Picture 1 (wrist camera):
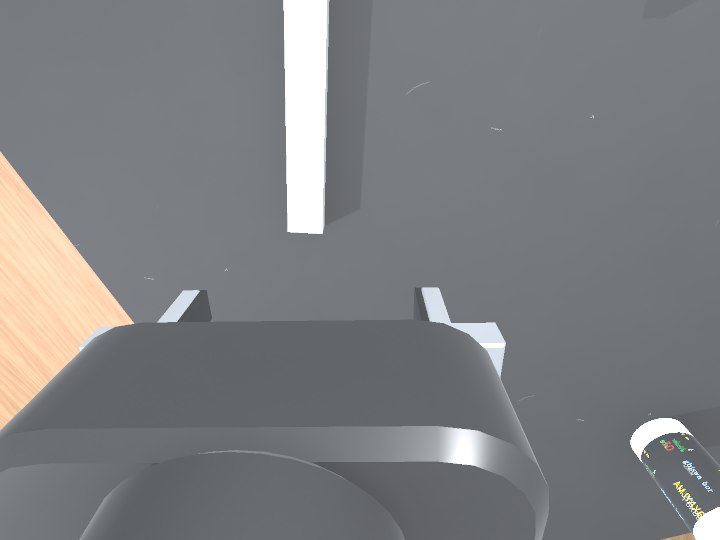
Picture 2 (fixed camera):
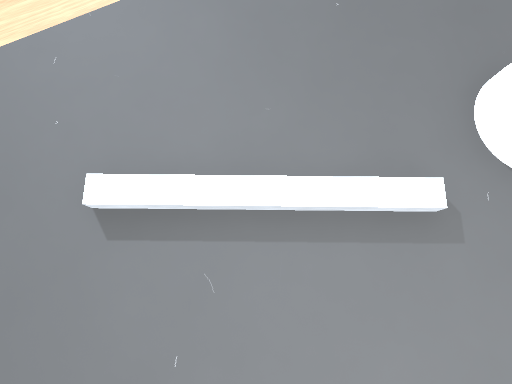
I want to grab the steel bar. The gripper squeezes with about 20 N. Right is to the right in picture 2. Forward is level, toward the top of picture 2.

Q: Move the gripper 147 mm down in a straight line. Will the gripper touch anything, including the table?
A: Yes
